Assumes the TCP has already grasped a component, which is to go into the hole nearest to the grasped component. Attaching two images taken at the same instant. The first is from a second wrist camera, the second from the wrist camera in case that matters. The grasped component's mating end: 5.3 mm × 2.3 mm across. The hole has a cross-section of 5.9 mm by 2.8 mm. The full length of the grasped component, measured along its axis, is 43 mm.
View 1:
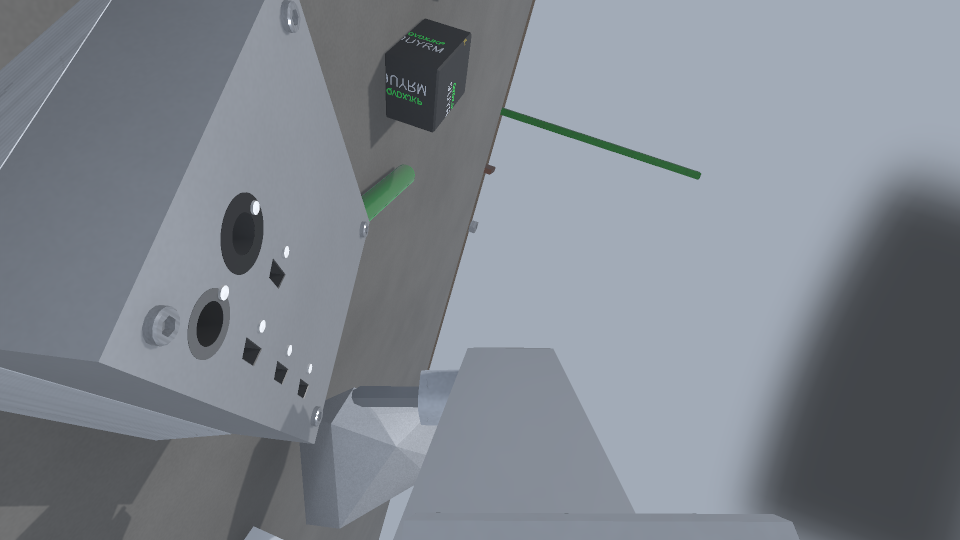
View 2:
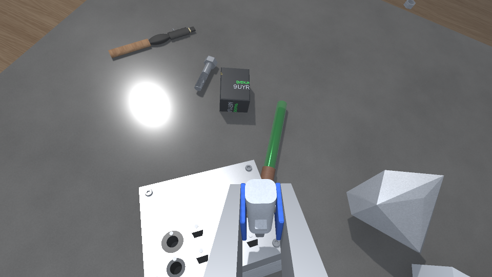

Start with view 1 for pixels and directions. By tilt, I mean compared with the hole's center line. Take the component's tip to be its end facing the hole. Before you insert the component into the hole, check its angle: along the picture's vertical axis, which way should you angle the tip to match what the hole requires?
Up
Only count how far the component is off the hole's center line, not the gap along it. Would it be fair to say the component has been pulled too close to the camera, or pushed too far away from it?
pushed
